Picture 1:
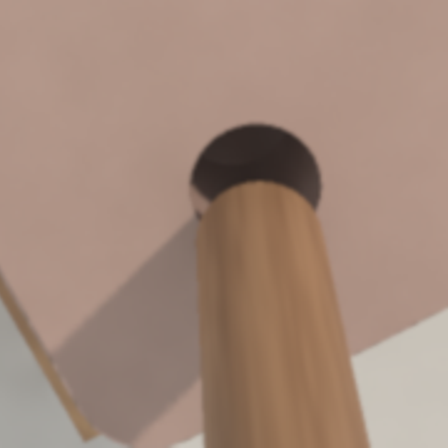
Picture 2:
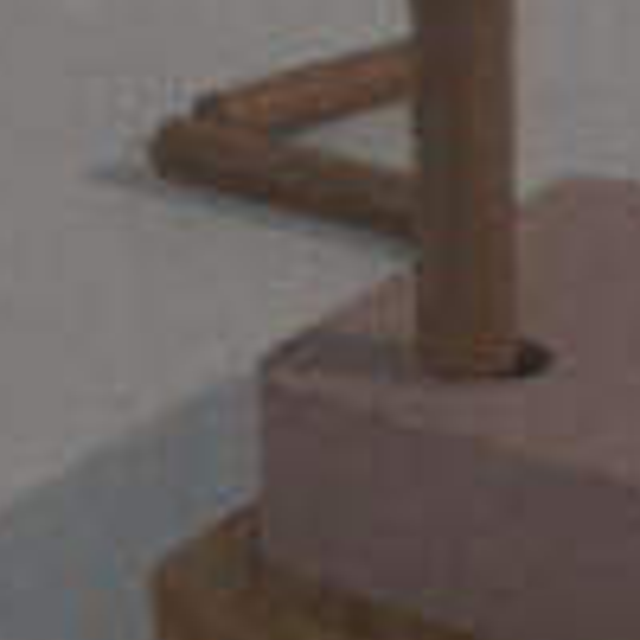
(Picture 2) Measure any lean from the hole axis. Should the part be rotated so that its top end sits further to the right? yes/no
yes
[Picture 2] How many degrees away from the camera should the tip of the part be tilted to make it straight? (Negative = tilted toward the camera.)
3°
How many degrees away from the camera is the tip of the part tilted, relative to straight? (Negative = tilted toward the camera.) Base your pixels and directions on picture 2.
-3°
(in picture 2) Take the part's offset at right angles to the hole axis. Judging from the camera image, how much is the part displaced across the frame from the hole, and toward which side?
3.6 mm toward the left
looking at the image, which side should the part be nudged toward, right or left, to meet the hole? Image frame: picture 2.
right
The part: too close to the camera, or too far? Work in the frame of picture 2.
Too close
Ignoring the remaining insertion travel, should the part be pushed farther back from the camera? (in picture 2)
Yes.
